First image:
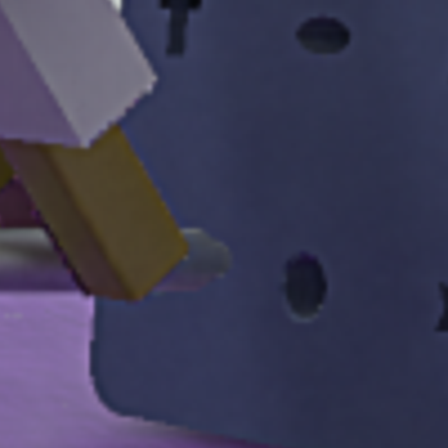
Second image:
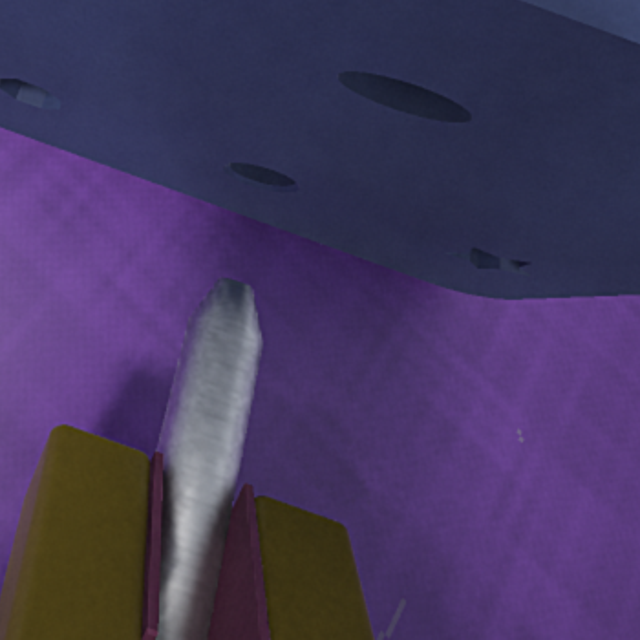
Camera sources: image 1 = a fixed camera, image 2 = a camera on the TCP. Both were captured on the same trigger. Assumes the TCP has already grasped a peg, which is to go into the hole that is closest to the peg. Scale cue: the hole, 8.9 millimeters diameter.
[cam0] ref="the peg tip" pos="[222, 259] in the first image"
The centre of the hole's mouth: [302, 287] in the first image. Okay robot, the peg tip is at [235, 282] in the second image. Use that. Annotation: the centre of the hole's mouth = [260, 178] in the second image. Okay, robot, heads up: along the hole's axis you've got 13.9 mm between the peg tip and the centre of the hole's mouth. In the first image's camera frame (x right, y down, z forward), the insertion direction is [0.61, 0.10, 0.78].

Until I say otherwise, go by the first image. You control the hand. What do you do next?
Shift the peg 4.0 mm down in the image and 1.0 mm closer to the camera. Then guide it straight in.
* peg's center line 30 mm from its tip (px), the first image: [47, 261]
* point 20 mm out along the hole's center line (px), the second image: [225, 342]
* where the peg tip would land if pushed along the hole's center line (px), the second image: [260, 168]
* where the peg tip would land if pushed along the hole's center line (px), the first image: [298, 258]
